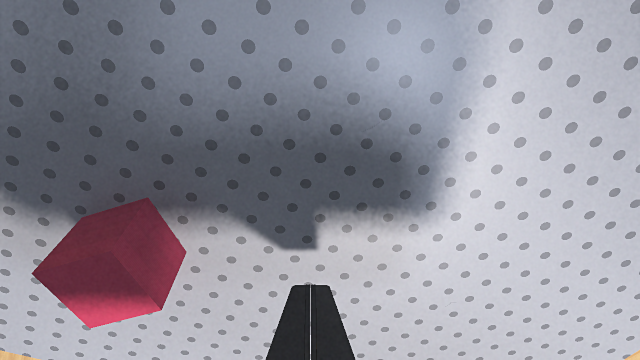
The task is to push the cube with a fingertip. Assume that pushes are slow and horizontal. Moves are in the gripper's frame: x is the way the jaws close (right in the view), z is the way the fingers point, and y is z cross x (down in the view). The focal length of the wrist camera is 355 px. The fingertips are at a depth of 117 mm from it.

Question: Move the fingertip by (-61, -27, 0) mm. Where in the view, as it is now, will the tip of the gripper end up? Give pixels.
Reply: (96, 226)

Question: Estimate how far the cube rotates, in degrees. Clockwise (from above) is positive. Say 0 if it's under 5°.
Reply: -39
